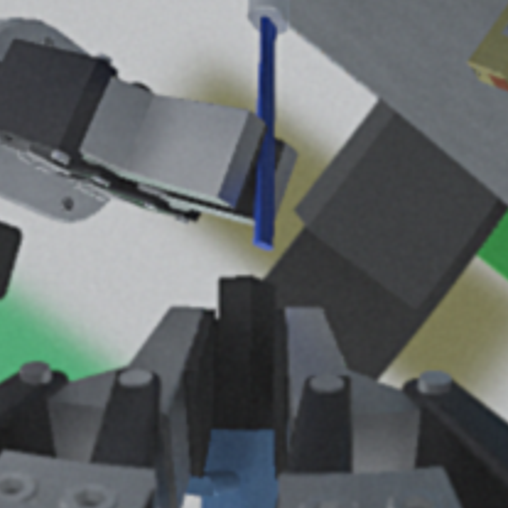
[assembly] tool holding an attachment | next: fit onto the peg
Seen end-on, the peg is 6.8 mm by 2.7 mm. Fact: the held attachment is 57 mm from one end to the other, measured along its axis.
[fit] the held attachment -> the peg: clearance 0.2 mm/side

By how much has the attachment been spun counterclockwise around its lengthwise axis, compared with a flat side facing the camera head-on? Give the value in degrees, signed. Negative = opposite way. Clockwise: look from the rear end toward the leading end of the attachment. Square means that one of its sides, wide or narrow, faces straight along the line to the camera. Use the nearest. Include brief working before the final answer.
Across its leading end, its midline runs from (230, 282) to (265, 279)
Square to the camera, that would run from (228, 280) to (266, 281)
So it's rolled about 26° counterclockwise
So: 26

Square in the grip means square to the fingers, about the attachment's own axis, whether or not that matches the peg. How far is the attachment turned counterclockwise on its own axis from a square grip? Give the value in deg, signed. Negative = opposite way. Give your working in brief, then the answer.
Across its leading end, its midline runs from (230, 282) to (265, 279)
Square in the fingers, that would run from (228, 280) to (266, 281)
So it's rolled about 24° counterclockwise
So: 24
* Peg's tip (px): (263, 246)
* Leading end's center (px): (247, 281)
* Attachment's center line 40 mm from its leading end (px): (245, 474)
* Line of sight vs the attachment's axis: 78°
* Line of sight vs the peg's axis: 74°
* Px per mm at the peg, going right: 4.5
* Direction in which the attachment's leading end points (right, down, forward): [-0.01, -0.90, 0.44]
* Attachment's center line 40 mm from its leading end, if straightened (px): (245, 474)
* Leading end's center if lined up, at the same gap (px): (263, 286)
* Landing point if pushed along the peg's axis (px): (248, 238)
